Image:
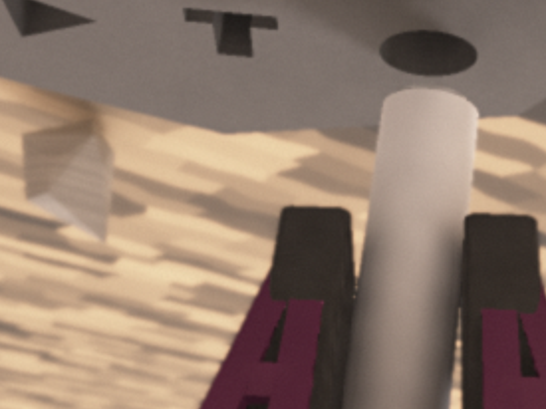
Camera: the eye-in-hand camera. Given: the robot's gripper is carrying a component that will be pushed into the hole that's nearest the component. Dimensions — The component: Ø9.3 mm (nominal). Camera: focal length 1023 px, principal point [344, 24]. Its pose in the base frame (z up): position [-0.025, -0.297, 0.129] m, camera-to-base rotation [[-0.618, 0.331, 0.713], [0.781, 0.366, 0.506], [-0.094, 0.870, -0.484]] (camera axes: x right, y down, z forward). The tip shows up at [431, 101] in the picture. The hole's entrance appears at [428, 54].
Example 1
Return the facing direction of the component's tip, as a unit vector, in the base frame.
[-0.02, 0.05, -1.00]
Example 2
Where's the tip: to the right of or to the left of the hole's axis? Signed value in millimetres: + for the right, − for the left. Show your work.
Tip at [431, 101], hole at [428, 54]
Gap along the axis ≈ 5.1 mm
Pushed straight in, it lands at [434, 55]
Its miss has a component of 6.1 px to the right
Scale that way ≈ 10.0 px/mm
Offset = 6.1 / 10.0 = 0.6 mm
Answer: +0.6
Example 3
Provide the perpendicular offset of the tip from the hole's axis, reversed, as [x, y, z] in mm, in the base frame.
[0.3, -0.6, 0.0]
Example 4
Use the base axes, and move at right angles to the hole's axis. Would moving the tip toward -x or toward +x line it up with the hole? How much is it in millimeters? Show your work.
Move to the right ≈ -0.6 mm, along [-0.66, 0.75, 0.00]
Move further from the camera ≈ -0.2 mm, along [0.75, 0.66, 0.00]
x: -0.6 × -0.66 + -0.2 × 0.75 = 0.2 mm
Answer: +x, 0.2 mm
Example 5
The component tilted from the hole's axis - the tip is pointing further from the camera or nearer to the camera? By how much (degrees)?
further, 1°
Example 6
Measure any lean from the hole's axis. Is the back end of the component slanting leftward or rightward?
It slants leftward.
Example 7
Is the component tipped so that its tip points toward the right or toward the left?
Its tip points toward the right.
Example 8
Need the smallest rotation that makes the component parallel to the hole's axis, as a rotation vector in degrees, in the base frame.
[-3, -1, 0]
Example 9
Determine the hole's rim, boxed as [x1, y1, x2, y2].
[379, 30, 477, 76]
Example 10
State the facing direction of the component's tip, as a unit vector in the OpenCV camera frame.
[0.15, -0.86, 0.49]
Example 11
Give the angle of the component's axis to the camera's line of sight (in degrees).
64°
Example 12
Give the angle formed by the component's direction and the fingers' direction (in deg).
21°
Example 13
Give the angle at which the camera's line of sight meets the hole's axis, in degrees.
62°
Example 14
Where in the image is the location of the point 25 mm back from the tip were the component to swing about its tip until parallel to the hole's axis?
[416, 364]
